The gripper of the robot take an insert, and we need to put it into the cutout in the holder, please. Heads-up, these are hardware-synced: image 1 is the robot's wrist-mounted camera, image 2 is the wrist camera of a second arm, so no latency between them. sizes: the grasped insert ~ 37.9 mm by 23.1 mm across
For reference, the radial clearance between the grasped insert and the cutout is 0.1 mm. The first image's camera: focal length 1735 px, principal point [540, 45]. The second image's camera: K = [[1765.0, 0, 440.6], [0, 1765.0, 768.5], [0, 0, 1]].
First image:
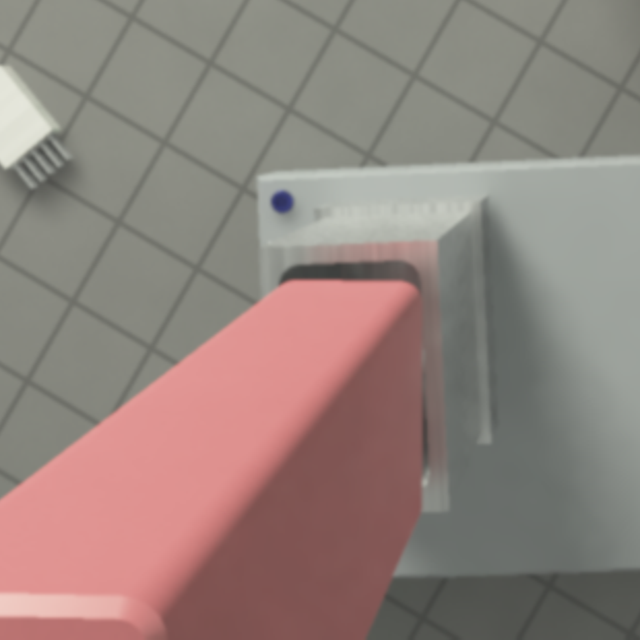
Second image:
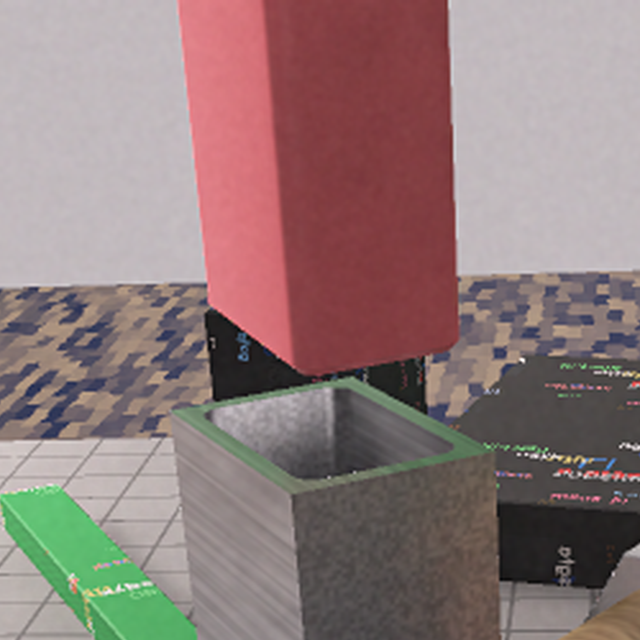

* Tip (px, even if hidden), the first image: [349, 401]
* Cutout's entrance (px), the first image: [353, 378]
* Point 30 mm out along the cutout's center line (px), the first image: [321, 413]
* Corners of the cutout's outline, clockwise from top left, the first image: [277, 265], [419, 259], [430, 493], [287, 498]
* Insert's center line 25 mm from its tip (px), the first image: [319, 441]
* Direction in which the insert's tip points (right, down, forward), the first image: [0.06, -0.02, 1.00]
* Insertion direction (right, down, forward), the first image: [0.05, 0.02, 1.00]
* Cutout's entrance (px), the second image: [324, 430]
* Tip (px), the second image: [330, 328]
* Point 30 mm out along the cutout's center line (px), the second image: [306, 206]
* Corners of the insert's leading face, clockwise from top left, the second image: [214, 308], [350, 286], [456, 350], [306, 377]
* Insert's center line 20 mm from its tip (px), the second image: [319, 175]
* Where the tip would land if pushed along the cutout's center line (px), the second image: [337, 430]
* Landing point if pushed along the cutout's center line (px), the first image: [363, 385]
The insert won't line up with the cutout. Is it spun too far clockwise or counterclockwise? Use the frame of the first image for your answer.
It's spun 3° too far clockwise.
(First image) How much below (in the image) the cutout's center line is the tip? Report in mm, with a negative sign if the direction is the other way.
1.1
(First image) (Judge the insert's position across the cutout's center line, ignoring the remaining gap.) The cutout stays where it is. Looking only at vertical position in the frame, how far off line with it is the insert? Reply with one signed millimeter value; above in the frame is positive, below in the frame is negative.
-1.1 mm
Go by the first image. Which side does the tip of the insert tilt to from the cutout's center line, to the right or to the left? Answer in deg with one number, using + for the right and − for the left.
1
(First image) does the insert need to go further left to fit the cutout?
yes
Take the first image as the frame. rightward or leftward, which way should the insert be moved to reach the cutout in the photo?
leftward
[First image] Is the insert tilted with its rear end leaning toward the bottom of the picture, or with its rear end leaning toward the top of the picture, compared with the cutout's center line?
Down
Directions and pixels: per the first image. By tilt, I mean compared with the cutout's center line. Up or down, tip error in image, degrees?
Up 2°
